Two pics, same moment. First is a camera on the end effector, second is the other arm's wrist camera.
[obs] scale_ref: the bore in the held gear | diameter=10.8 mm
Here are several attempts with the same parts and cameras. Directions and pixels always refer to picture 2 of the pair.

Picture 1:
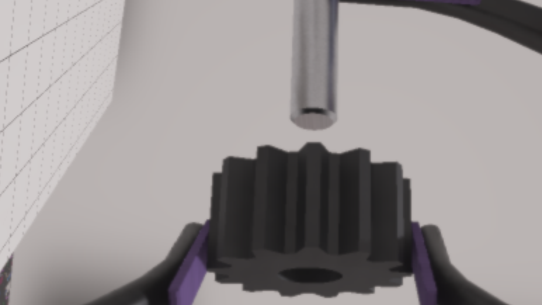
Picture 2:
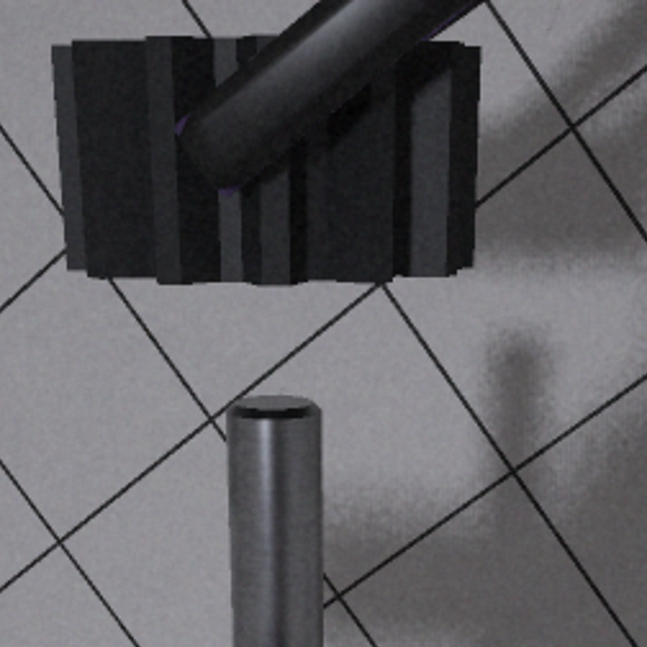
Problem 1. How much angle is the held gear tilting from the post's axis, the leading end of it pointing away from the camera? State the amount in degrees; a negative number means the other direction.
0.0
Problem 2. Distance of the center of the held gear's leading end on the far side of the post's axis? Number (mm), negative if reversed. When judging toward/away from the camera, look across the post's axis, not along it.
0.0
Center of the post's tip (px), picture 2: [273, 402]

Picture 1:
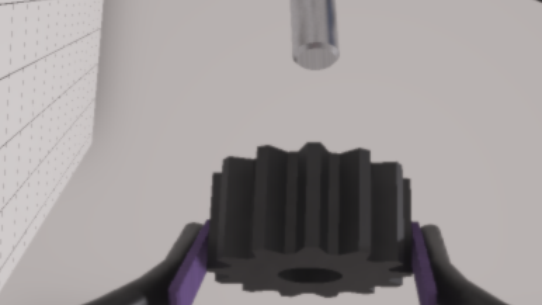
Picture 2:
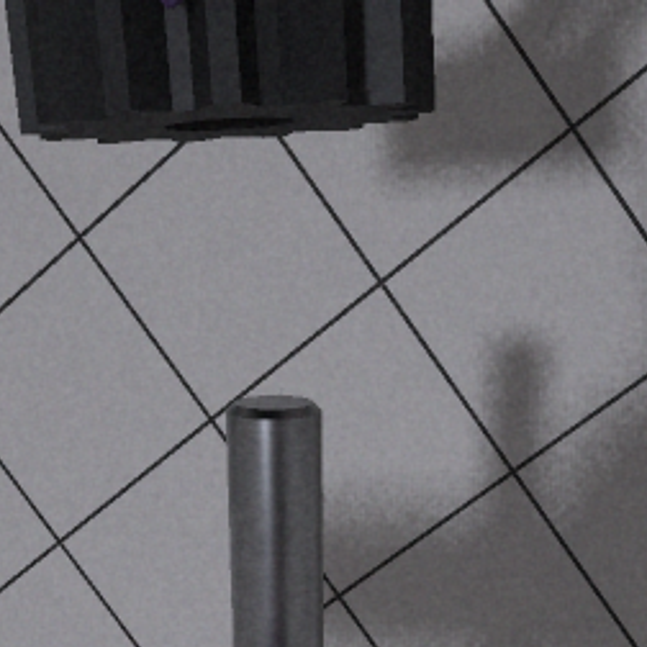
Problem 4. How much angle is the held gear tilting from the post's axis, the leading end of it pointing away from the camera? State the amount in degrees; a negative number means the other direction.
-4.4
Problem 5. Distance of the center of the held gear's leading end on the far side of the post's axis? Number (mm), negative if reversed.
2.1
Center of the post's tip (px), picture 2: [273, 402]

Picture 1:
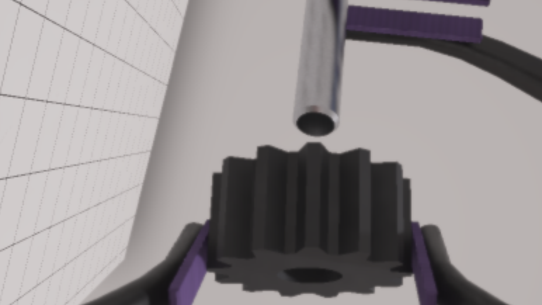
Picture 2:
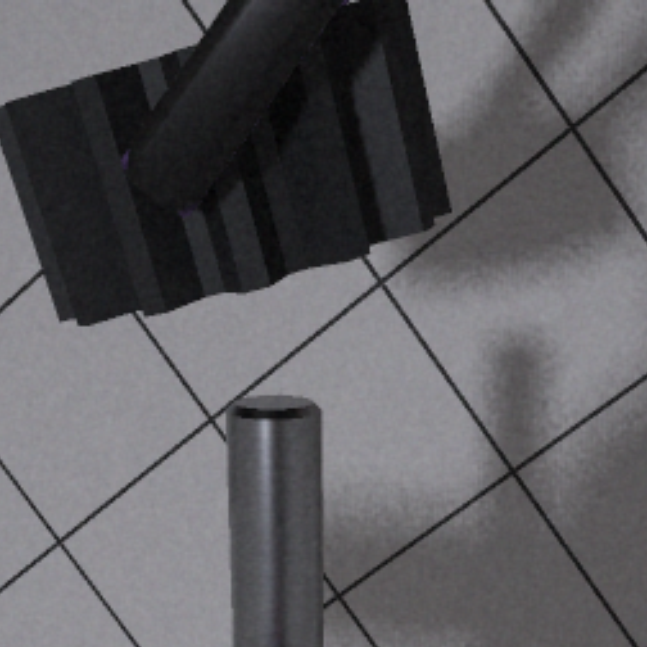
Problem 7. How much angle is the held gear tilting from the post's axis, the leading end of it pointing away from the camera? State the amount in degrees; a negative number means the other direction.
1.9
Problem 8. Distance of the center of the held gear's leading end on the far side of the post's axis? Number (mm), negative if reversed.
-0.1
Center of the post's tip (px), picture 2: [273, 402]

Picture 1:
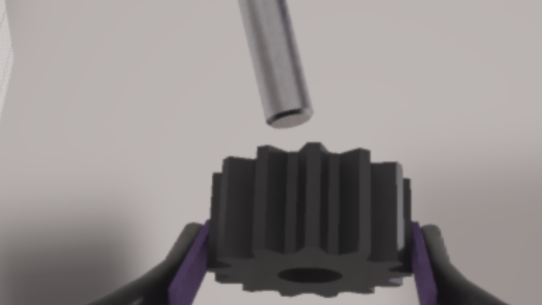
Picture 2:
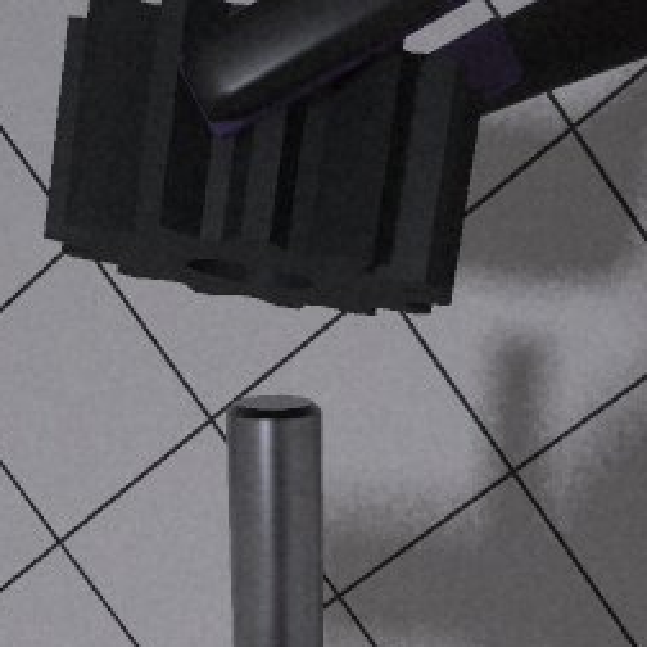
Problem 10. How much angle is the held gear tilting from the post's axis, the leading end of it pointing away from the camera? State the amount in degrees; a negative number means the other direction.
-13.7
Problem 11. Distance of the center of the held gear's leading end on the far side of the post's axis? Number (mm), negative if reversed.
-1.1
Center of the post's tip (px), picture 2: [273, 402]

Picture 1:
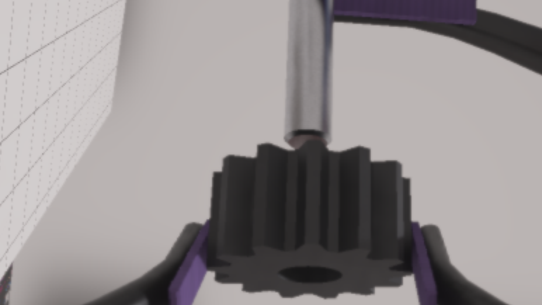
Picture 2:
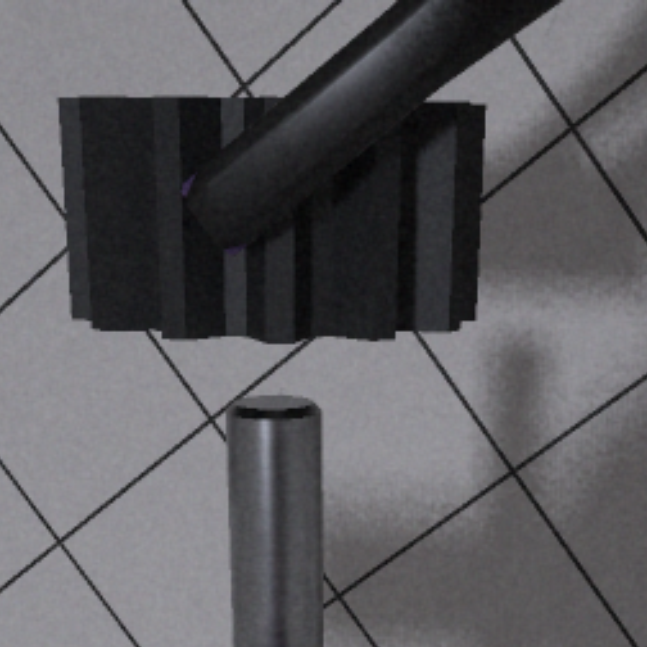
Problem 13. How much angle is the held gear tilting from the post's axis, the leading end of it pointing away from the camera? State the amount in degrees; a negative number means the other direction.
0.0
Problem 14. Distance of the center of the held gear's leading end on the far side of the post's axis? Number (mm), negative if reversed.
-0.9
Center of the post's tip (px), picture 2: [273, 402]
